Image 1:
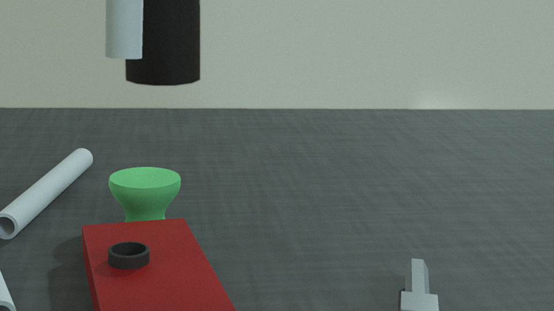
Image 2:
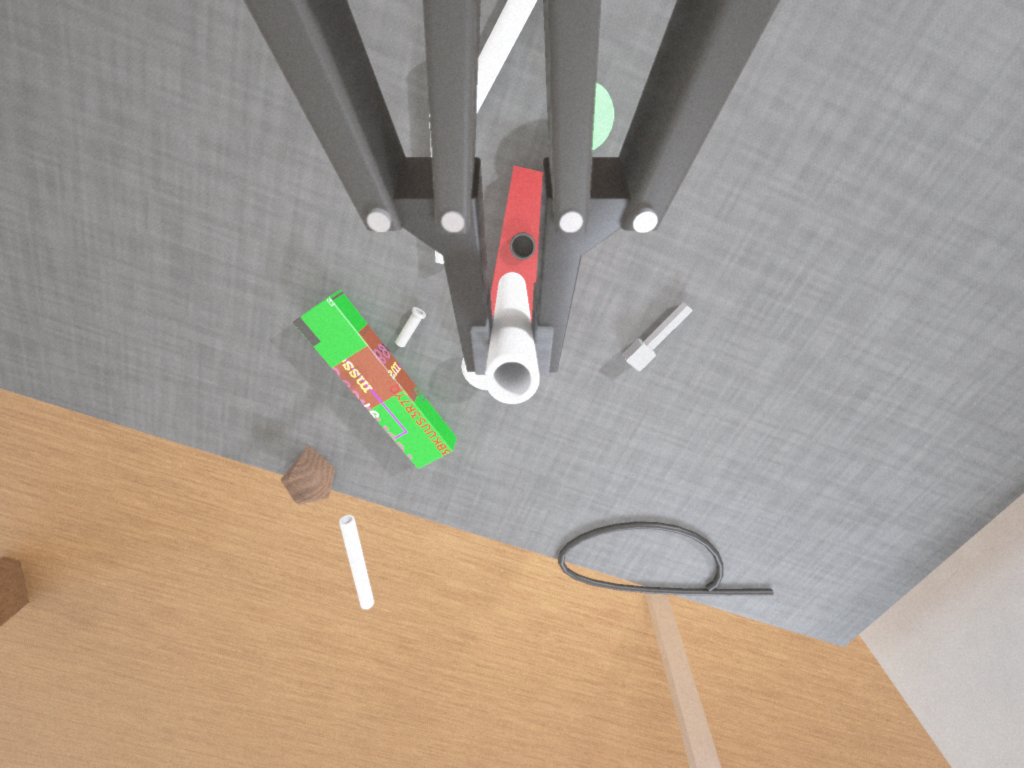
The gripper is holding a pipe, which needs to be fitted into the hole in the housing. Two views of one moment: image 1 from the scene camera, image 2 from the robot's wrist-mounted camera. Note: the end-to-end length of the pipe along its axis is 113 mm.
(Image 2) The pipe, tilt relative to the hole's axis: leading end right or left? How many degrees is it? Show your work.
Leading end at (511, 286)
50 mm back along its center line: (511, 312)
If it were straight, that would be at (505, 318)
The difference has a component of 6.5 px right
At about 2.71 px/mm, that's 6.5 / 2.71 = 2.4 mm
Its tail end leans asin(2.4 / 50) = 3° that way, so its leading end points left
Answer: Left, 3 degrees
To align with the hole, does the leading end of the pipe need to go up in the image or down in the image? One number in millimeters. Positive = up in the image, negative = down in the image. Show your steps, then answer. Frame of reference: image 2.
Leading end at (511, 286), hole at (522, 246)
Gap along the axis ≈ 76.7 mm
Pushed straight in, it lands at (517, 257)
Its miss has a component of 10.3 px down in the image
Scale that way ≈ 1.65 px/mm
Offset = 10.3 / 1.65 = 6.2 mm
Answer: +6.2
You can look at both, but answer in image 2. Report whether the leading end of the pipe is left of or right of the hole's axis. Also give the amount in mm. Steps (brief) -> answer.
Leading end at (511, 286), hole at (522, 246)
Gap along the axis ≈ 76.7 mm
Pushed straight in, it lands at (517, 257)
Its miss has a component of 4.8 px left
Scale that way ≈ 1.6 px/mm
Offset = 4.8 / 1.6 = 3.0 mm
Answer: Left, 3.0 mm
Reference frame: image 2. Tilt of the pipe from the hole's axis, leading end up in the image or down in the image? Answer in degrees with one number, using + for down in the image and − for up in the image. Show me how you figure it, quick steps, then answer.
Leading end at (511, 286)
50 mm back along its center line: (511, 312)
If it were straight, that would be at (505, 318)
The difference has a component of 5.8 px up in the image
At about 2.63 px/mm, that's 5.8 / 2.63 = 2.2 mm
Its tail end leans asin(2.2 / 50) = 3° that way, so its leading end points down in the image
Answer: +3
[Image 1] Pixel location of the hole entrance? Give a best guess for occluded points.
(128, 248)
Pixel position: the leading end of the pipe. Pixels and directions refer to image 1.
(123, 57)
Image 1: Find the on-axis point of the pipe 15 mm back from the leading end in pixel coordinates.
(124, 14)
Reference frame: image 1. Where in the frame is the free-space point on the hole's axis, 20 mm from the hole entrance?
(128, 200)
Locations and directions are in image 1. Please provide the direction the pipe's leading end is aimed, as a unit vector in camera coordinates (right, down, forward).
[-0.06, 0.97, 0.22]
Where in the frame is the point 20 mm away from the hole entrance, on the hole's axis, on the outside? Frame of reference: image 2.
(521, 252)
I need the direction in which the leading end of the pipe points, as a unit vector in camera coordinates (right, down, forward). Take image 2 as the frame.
[0.00, -0.40, 0.92]
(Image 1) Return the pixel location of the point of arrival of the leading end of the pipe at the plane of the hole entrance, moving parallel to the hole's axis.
(126, 255)
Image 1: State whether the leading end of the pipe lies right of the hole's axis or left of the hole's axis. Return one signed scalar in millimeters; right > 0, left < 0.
-0.8
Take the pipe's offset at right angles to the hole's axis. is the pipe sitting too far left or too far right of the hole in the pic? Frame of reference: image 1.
too far left
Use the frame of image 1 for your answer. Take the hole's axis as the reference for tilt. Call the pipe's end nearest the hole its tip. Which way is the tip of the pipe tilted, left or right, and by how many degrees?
Left, 2 degrees
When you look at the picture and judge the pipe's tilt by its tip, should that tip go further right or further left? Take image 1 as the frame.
The tip should go further right.
